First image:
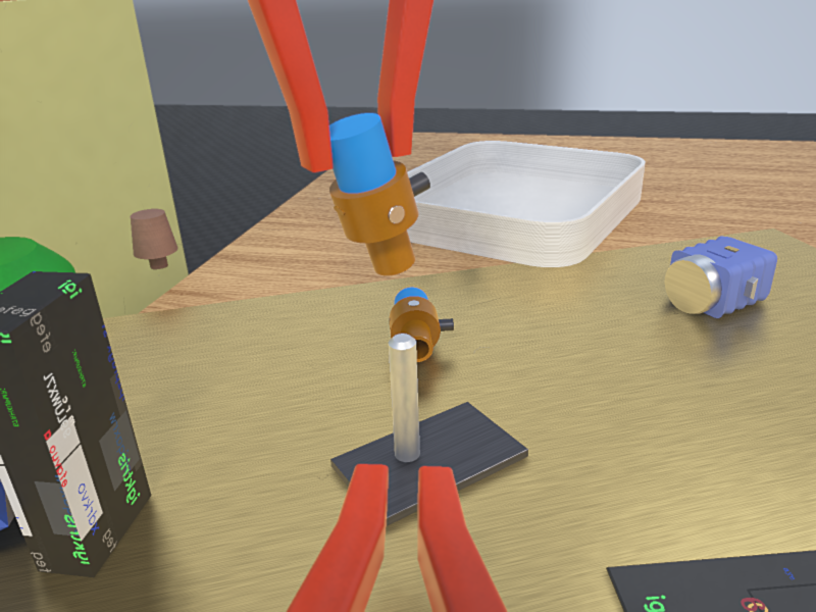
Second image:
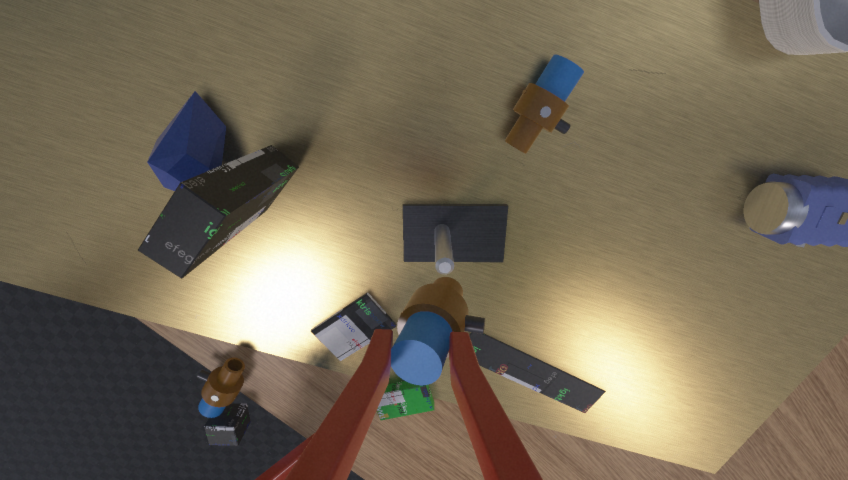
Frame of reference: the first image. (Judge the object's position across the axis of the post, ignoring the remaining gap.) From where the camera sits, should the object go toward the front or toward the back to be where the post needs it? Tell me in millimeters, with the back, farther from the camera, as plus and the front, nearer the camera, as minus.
-2.2 mm
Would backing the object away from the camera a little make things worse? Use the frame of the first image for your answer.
Yes
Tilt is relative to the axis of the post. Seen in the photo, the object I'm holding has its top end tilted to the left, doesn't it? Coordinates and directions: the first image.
Yes
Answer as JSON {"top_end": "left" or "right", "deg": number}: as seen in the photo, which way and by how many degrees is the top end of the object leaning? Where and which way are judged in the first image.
{"top_end": "left", "deg": 13}
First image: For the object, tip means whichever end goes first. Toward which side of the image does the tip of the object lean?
Right
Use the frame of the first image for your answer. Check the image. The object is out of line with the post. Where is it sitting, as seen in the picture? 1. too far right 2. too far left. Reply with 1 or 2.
2
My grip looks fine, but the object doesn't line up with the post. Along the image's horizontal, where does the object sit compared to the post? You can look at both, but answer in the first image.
To the left of it.
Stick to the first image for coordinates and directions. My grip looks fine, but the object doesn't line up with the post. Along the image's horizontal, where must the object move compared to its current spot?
To the right of it.
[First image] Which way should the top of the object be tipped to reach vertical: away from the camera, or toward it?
away
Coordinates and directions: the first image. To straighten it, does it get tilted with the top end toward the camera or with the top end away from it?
Top away
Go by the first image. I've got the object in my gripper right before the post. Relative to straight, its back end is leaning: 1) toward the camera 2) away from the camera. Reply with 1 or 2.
1
